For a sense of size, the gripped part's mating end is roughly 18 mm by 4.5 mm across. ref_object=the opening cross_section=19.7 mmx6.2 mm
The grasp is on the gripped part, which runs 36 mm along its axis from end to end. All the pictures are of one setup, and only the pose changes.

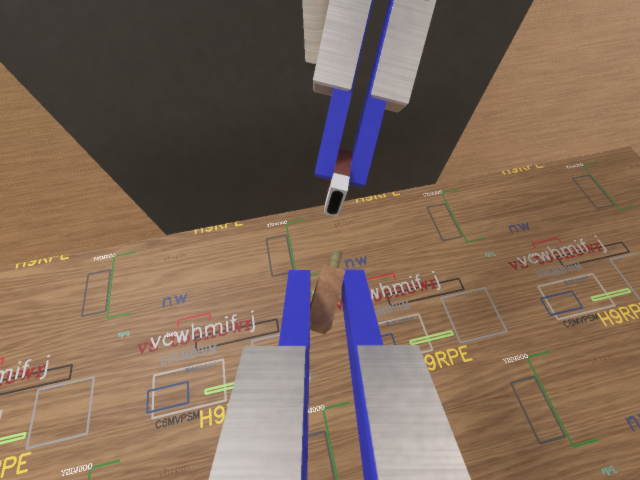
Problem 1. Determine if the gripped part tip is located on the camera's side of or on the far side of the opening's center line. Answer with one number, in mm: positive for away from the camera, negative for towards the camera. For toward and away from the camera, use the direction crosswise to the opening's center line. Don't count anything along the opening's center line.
5.1
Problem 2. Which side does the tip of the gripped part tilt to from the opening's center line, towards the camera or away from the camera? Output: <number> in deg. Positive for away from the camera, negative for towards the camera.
-9
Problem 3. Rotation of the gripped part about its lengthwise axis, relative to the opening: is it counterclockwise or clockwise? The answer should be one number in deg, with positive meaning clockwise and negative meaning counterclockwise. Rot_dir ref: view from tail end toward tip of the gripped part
-1
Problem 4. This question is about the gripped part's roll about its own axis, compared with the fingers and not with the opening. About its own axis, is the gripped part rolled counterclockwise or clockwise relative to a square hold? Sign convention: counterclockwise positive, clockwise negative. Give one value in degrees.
-6
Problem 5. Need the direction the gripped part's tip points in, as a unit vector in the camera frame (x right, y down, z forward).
[0.27, -0.87, 0.42]

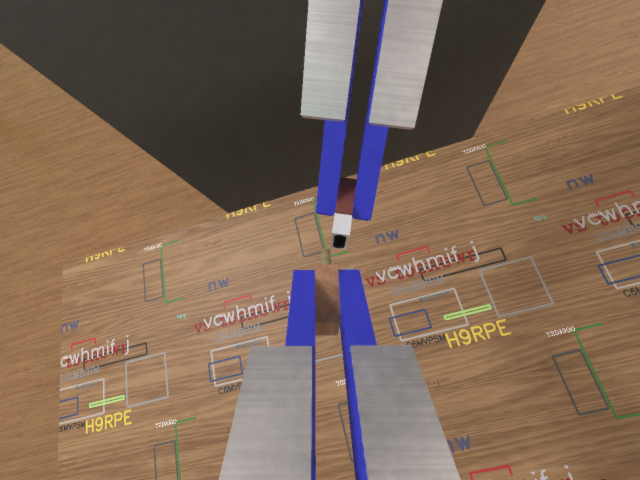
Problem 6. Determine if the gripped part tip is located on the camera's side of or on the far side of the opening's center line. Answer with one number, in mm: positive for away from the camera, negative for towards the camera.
-1.3
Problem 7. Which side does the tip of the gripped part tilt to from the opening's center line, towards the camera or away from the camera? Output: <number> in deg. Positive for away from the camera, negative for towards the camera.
11
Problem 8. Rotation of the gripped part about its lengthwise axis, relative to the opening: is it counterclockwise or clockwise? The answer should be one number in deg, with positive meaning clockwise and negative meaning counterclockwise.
0
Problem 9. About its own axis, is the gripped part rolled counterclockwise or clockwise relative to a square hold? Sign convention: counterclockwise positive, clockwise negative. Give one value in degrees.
0
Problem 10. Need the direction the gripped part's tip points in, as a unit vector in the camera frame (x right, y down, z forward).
[-0.01, -0.85, 0.53]

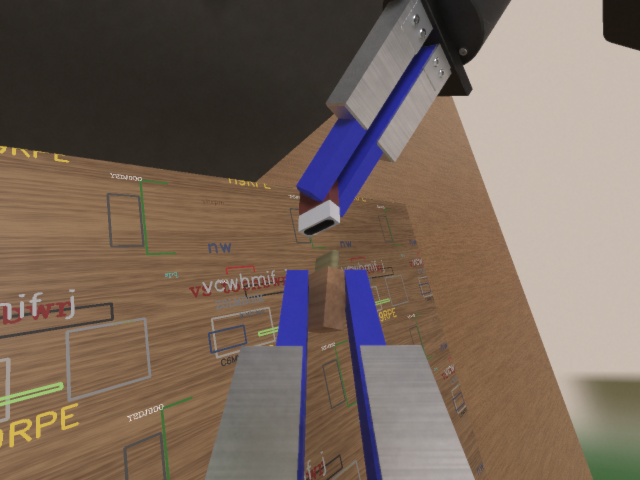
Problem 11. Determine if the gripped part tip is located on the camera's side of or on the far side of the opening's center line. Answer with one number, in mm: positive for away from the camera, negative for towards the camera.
-2.9
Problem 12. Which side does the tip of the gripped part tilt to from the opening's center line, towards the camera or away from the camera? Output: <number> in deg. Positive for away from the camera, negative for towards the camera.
-7
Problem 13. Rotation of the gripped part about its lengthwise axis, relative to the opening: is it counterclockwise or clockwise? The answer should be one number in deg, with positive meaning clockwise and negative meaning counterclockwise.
-19
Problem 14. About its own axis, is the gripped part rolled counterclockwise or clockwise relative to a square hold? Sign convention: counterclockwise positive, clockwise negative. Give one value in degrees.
-30
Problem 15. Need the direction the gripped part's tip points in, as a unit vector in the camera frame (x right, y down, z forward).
[0.09, -0.90, 0.42]

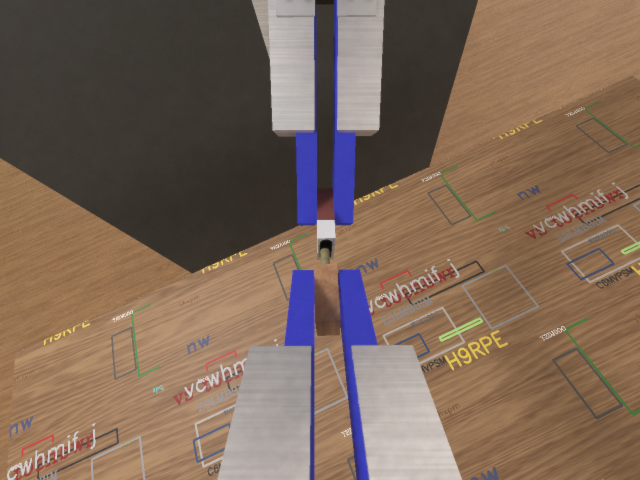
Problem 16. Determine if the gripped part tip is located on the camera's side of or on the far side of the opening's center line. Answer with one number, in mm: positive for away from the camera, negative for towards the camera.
0.3
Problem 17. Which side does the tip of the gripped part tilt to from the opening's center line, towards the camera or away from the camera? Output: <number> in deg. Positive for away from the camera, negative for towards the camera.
2
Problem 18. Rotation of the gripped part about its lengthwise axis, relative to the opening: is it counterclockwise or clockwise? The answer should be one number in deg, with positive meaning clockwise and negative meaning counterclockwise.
-3
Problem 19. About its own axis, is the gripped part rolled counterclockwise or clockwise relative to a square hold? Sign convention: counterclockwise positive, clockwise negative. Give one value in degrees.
3
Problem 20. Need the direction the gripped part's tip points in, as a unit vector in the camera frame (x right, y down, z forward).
[-0.02, -0.83, 0.56]

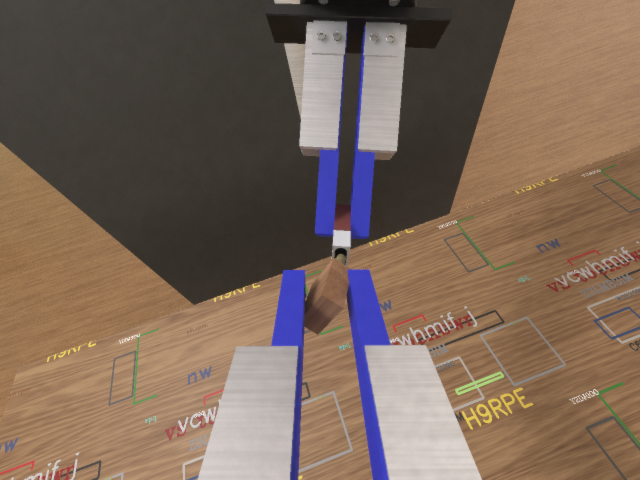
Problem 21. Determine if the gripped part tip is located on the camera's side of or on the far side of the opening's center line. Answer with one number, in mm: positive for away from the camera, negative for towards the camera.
0.9
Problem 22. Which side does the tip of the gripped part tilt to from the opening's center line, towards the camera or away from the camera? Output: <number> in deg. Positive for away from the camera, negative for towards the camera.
17
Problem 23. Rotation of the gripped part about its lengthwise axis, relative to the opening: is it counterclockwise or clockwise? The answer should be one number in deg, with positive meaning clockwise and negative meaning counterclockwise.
27
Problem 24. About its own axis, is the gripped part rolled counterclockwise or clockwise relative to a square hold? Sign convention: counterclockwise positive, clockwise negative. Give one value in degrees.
-30
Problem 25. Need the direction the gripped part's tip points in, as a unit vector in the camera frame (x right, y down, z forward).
[0.22, -0.50, 0.84]

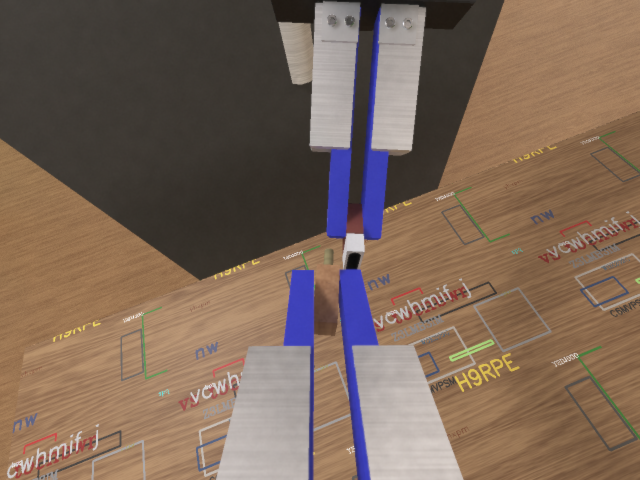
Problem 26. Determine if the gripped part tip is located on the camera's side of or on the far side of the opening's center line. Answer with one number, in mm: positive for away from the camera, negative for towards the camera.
-8.0
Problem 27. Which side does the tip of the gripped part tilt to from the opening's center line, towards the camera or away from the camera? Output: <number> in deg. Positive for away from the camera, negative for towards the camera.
-2
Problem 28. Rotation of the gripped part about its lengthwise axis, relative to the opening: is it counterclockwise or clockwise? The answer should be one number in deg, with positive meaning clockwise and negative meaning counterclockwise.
-1
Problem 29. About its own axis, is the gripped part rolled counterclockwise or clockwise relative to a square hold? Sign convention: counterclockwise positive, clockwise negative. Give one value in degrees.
0
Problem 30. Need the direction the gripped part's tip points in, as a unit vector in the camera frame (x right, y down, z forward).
[0.08, -0.85, 0.53]

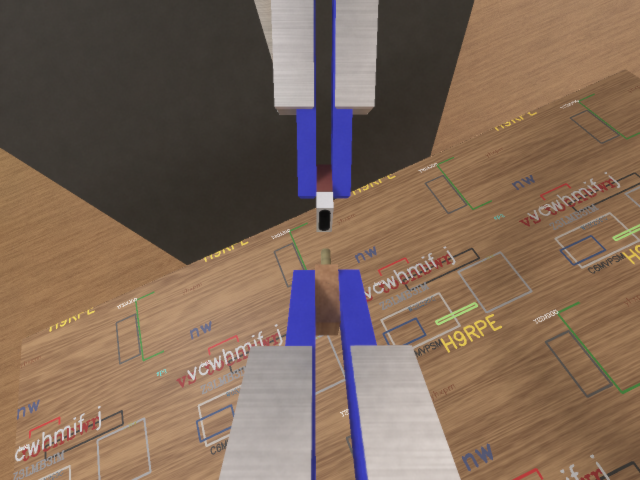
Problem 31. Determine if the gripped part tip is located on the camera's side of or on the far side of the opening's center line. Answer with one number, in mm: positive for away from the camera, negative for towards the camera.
0.0
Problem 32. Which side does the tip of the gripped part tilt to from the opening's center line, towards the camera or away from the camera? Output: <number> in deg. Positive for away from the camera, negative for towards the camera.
0
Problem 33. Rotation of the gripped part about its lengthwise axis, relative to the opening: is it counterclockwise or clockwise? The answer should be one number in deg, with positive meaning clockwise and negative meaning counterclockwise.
0
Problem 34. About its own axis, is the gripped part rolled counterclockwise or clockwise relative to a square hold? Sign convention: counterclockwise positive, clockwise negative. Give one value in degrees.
0
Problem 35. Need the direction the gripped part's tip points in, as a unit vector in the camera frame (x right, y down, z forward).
[-0.01, -0.85, 0.53]

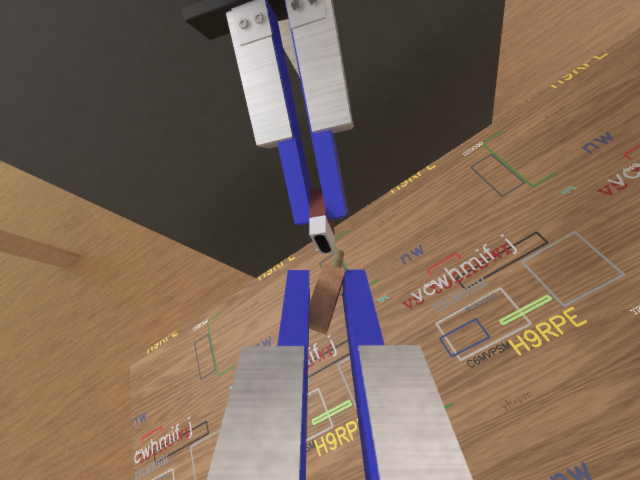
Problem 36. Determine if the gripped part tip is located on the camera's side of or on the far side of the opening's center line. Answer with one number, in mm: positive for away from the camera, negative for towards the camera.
-7.6
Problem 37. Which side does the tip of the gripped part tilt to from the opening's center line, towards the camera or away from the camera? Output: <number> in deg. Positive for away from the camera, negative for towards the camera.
-5
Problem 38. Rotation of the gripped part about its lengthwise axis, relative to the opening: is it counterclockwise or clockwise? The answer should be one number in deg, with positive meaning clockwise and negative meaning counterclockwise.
16
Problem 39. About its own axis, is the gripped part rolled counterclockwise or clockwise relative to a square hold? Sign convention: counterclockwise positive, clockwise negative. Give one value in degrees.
1
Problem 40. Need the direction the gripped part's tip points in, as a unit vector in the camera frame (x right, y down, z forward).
[0.32, -0.85, 0.41]
